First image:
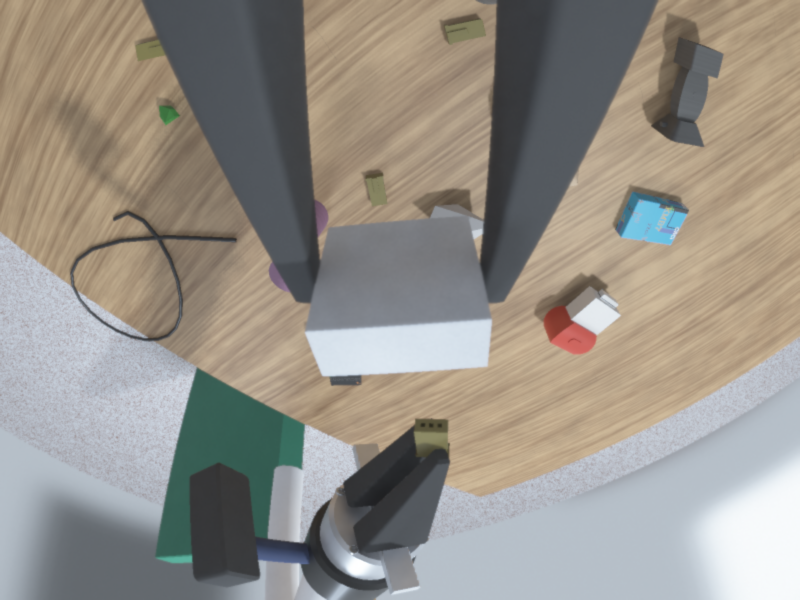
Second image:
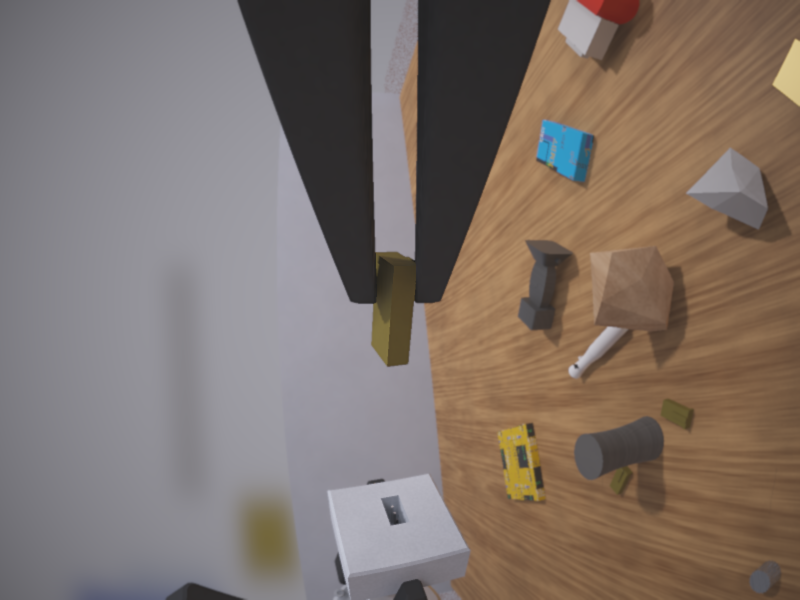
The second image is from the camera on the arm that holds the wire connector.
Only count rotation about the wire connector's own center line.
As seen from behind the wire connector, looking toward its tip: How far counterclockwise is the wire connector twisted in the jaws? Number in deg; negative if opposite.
21
